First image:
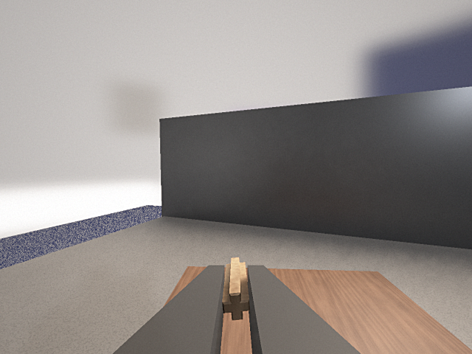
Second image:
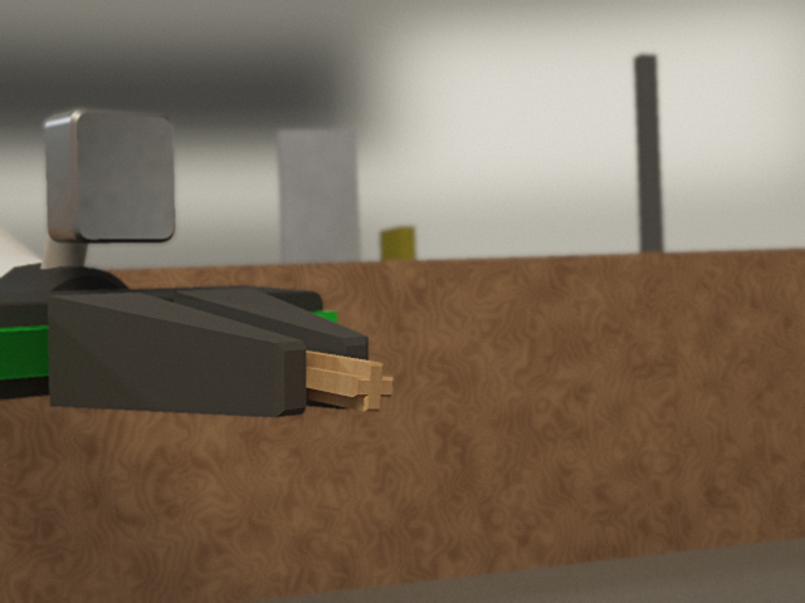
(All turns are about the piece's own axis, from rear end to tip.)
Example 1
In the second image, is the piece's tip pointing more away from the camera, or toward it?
Toward
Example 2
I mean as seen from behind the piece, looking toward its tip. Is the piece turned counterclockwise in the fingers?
Yes
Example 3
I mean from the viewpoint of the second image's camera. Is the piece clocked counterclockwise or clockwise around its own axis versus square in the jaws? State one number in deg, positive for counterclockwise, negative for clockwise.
-5
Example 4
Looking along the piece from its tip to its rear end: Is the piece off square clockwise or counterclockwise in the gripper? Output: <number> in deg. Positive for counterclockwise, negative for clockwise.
-5
